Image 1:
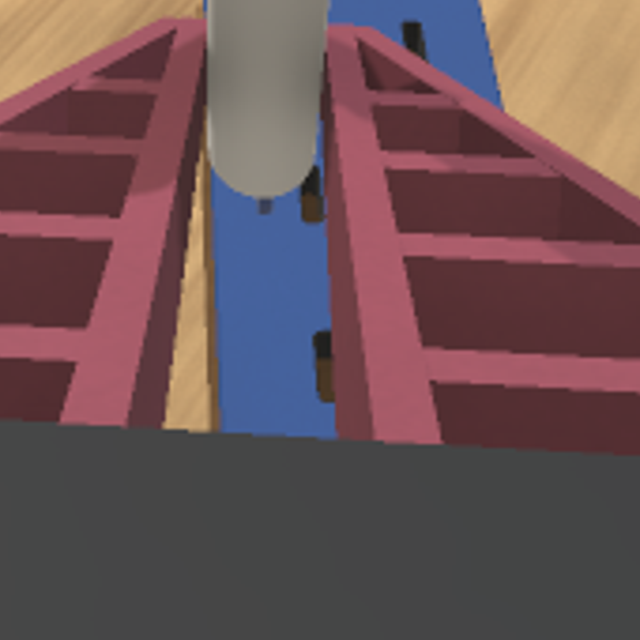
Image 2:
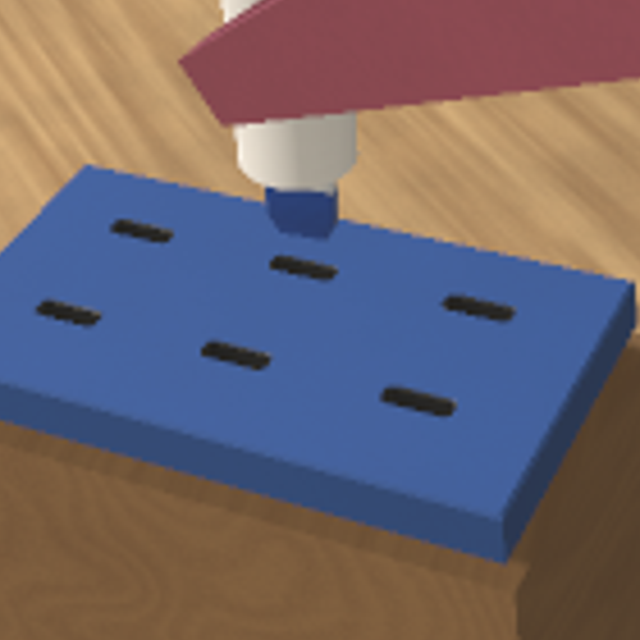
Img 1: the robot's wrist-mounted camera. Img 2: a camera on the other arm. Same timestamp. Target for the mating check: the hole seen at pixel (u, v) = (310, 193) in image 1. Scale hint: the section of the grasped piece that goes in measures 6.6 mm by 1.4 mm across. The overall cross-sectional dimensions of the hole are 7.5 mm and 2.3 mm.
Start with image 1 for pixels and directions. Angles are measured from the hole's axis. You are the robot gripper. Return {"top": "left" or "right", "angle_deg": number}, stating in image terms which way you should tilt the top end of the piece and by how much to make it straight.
{"top": "left", "angle_deg": 1.7}

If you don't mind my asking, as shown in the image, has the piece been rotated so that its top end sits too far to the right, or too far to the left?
Its top end sits 1.7° too far to the right.

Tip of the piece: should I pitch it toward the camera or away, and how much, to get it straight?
Toward, 2.8°

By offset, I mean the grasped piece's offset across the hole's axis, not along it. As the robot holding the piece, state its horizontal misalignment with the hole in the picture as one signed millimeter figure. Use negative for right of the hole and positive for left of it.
+5 mm

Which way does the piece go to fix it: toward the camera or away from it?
Away from the camera, 15 mm.

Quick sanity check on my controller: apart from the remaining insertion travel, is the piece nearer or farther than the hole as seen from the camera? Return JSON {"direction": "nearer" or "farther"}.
{"direction": "nearer"}

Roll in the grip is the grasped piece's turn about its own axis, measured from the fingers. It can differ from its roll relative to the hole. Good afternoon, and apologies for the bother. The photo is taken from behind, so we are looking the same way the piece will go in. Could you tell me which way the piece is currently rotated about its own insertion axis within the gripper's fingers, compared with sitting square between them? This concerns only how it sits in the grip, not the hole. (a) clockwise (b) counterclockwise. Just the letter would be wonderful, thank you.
b

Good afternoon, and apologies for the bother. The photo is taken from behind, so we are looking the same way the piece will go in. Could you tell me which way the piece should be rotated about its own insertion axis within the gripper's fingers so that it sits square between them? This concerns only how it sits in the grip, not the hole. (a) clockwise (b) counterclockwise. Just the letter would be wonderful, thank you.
a
